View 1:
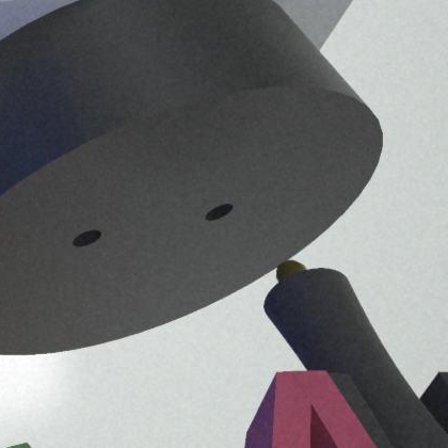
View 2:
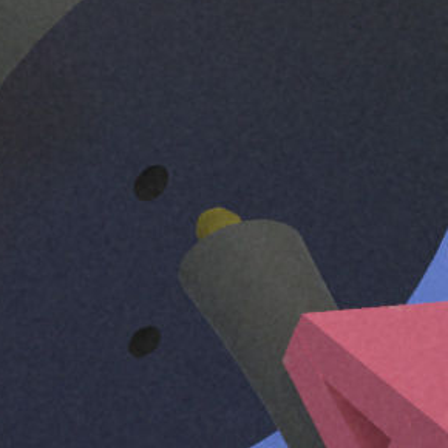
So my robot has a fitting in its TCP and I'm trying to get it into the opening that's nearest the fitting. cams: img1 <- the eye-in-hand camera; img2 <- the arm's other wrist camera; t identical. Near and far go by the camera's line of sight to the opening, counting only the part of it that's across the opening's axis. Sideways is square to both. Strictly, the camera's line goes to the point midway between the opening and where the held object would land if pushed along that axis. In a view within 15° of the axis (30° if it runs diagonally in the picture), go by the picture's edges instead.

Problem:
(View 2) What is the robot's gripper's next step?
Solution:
Tilt the fitting's rear end 20° up in the image and 3° away from the camera, pivoting on its tip. Shift the fitting 4 mm away from the camera. Then push it straight in.
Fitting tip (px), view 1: [287, 267]
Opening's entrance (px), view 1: [219, 212]
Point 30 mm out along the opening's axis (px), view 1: [349, 425]
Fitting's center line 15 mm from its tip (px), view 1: [348, 364]
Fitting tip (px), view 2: [213, 218]
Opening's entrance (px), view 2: [151, 183]
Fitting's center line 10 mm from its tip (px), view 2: [268, 307]
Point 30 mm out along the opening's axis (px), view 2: [430, 369]
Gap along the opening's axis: 11 mm
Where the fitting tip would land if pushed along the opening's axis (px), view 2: [131, 164]
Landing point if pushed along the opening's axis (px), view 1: [243, 199]
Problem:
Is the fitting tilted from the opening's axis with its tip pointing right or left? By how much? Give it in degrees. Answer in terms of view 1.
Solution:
1° right
